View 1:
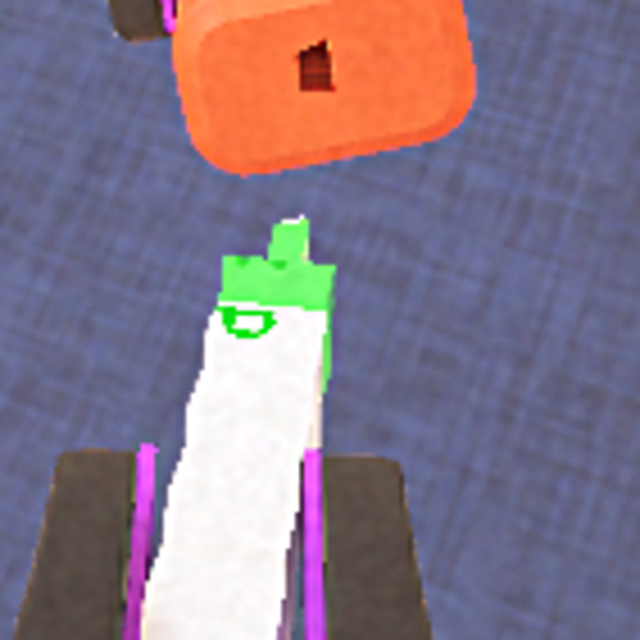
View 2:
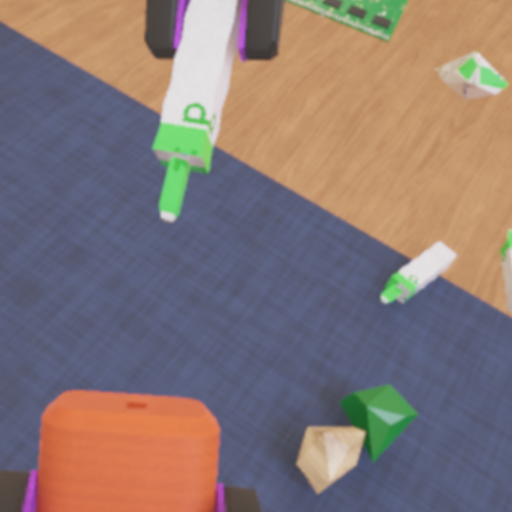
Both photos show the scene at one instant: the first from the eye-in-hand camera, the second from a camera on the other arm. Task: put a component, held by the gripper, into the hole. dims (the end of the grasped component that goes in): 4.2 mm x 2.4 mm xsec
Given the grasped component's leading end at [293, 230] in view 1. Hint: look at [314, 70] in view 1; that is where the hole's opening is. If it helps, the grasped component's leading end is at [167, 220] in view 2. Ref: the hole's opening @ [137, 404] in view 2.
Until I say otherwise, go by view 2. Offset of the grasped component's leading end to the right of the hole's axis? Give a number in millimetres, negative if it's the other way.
2.6
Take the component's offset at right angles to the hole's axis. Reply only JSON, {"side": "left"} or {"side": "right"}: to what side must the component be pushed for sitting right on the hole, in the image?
{"side": "left"}
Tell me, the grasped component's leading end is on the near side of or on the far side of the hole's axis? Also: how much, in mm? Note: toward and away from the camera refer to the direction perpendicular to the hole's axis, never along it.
far side, 1.7 mm
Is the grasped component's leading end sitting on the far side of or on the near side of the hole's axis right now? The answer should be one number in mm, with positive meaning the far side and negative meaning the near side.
1.7
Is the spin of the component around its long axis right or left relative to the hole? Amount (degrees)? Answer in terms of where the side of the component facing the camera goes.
left, 13°
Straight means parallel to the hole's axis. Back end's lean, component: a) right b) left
a
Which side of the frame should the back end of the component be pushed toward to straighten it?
Left
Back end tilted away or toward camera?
away
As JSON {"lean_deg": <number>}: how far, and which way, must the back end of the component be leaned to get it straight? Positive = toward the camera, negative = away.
{"lean_deg": 11}
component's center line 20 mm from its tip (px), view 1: [256, 426]
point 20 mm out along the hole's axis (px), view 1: [321, 162]
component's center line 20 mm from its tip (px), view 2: [197, 95]
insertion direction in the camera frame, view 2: [-0.07, 1.00, -0.02]
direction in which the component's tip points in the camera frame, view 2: [-0.24, 0.95, -0.19]
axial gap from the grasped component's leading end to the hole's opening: 27.1 mm
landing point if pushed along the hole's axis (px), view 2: [155, 403]
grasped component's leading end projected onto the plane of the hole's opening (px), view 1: [288, 94]
